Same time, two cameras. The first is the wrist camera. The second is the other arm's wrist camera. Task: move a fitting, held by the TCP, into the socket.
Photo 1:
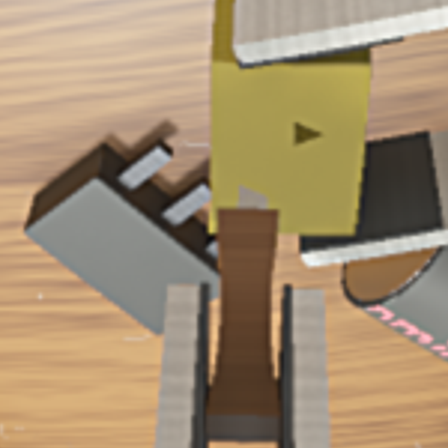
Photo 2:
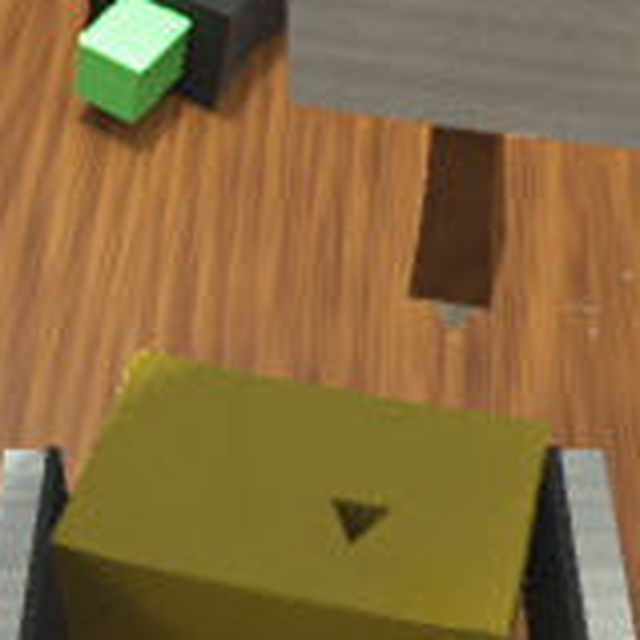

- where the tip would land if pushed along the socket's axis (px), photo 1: (250, 107)

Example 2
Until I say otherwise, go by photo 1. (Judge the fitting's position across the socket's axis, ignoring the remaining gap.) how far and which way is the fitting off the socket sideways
7.0 mm left

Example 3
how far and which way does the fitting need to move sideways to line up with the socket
7.0 mm right
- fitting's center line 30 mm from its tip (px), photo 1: (243, 402)
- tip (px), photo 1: (248, 195)
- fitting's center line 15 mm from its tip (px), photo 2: (467, 149)
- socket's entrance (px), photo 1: (304, 134)
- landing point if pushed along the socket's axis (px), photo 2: (441, 455)
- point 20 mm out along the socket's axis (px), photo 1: (307, 248)

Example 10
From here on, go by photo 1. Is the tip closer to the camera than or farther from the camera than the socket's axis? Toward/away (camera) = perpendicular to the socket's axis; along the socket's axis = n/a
closer

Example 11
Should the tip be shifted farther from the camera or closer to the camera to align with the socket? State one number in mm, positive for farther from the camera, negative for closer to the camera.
5.0
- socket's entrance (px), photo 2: (358, 517)
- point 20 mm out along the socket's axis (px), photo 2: (365, 333)
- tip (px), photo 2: (454, 313)

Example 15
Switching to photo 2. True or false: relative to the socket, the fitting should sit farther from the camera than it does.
False

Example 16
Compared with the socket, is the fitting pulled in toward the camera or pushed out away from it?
Pushed out
